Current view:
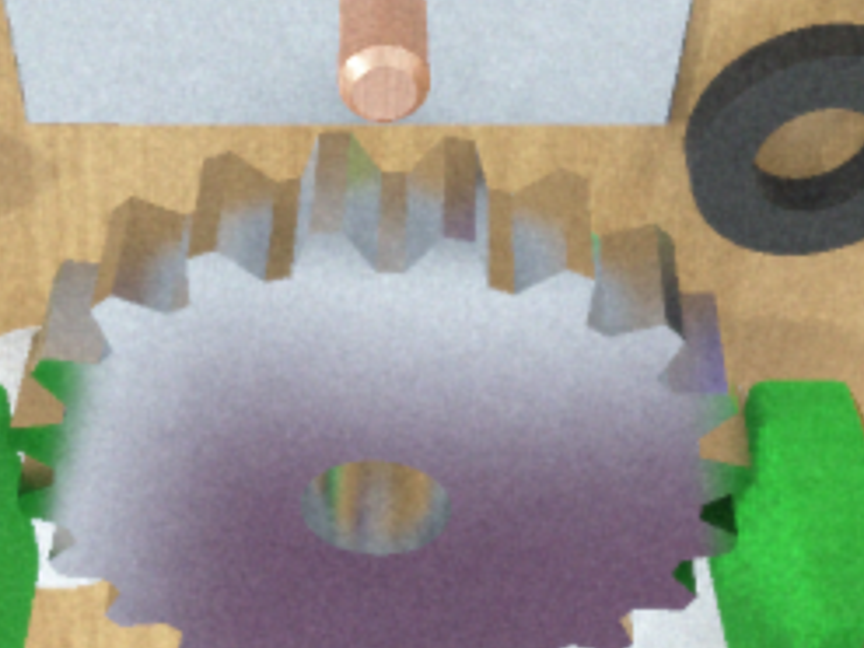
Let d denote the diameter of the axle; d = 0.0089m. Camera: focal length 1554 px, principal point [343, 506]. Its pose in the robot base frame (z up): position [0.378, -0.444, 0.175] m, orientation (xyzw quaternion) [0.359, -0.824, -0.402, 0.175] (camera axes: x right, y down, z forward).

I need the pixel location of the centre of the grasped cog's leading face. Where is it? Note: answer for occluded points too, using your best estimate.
[380, 412]
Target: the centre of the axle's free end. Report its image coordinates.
[384, 93]
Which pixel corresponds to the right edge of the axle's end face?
[417, 92]
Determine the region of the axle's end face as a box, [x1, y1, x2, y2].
[352, 66, 416, 119]
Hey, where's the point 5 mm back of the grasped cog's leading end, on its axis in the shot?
[378, 460]
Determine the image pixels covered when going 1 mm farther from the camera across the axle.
8.6
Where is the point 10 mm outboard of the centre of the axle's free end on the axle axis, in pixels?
[386, 161]
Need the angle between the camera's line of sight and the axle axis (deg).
37
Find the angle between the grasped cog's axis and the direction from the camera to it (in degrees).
48
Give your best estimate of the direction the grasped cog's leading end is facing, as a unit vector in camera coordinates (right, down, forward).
[0.05, -0.79, 0.62]
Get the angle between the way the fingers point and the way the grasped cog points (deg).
7
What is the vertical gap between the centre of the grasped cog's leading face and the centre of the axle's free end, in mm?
42
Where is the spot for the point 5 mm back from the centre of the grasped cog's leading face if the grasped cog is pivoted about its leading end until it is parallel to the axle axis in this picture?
[381, 460]
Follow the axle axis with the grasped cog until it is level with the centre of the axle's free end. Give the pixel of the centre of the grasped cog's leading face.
[374, 85]
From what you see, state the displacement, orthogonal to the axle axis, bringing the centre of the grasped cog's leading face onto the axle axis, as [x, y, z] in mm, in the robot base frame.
[-1.4, -0.1, 0.0]
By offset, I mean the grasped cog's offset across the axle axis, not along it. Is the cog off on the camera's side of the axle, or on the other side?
the camera's side
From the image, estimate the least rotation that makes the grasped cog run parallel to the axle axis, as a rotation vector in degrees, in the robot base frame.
[2, -2, 0]
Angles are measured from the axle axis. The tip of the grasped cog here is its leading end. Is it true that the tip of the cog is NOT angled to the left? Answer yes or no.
yes
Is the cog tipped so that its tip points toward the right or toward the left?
Its tip points toward the right.
